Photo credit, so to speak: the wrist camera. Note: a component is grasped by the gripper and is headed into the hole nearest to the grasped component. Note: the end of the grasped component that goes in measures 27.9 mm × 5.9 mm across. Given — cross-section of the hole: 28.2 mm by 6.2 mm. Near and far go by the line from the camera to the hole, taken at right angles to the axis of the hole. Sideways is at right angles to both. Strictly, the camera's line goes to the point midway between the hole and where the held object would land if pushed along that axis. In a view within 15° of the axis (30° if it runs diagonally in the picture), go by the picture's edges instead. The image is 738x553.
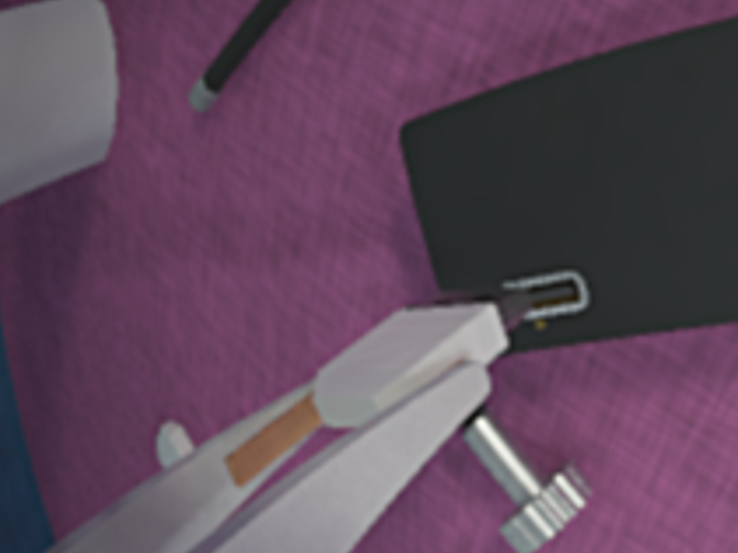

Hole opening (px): x=532, y=298
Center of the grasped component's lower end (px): x=482, y=302

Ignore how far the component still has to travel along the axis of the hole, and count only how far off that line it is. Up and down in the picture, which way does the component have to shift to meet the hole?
Down
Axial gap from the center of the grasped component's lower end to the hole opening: 18 mm

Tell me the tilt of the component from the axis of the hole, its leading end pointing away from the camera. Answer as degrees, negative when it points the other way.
-5

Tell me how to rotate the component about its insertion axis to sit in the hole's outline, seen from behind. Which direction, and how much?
Counterclockwise, 4 degrees

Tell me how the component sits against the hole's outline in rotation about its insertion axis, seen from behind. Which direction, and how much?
Clockwise, 4 degrees
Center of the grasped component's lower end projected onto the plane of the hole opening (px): x=529, y=273
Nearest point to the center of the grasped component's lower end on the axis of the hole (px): x=487, y=329
